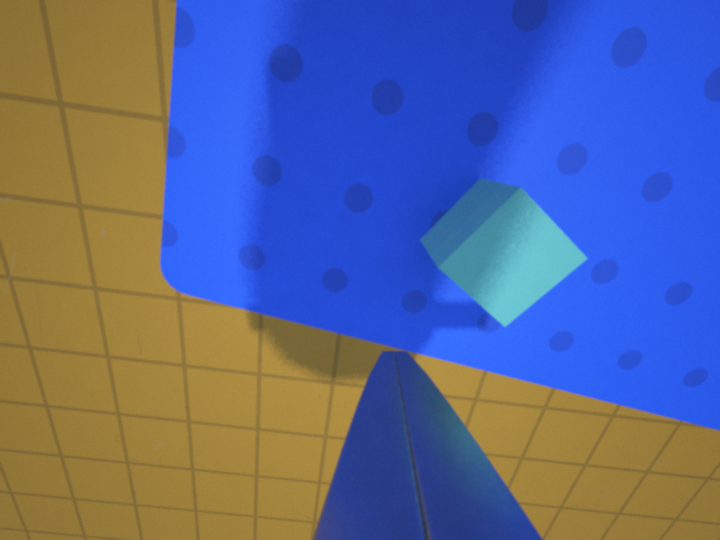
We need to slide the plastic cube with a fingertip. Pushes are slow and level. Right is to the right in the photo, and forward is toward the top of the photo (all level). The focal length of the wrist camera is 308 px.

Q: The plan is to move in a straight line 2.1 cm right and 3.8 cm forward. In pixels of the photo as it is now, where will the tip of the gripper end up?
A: (463, 265)

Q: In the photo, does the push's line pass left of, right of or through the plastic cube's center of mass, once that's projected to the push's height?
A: Left of it

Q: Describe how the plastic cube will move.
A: It slides, and turns clockwise by about 20° (seen from above).
